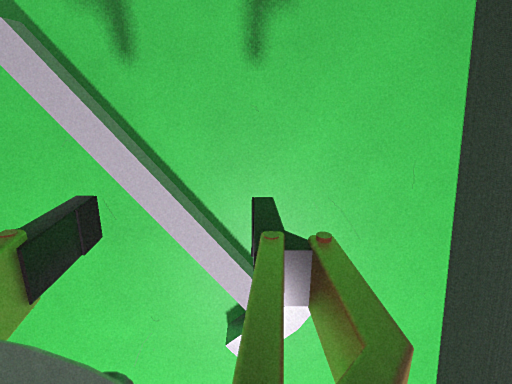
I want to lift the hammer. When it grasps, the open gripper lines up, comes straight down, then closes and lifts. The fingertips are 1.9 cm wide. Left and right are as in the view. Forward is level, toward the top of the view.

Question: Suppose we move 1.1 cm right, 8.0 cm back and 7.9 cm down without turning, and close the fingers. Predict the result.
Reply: The fingers miss it, and close on air.

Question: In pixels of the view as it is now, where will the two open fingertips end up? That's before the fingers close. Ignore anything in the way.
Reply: [180, 278] and [268, 278]

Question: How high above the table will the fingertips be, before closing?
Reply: 2.3 cm
